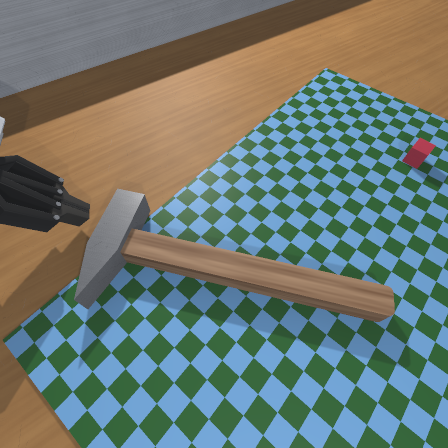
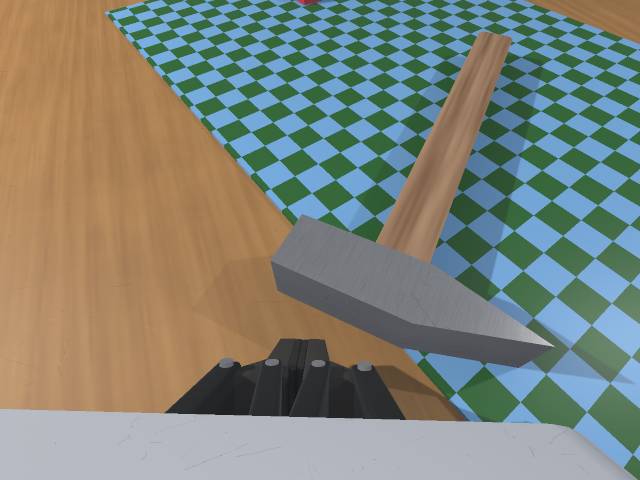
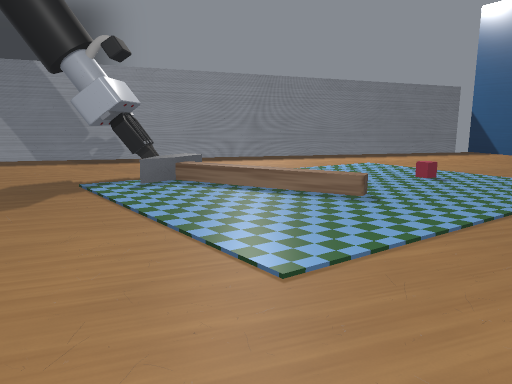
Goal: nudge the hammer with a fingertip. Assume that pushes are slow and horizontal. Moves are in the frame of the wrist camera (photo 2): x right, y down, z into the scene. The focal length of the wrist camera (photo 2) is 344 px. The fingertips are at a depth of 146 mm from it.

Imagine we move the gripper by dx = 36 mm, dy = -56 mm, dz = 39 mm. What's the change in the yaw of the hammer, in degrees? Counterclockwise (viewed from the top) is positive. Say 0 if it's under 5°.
-25
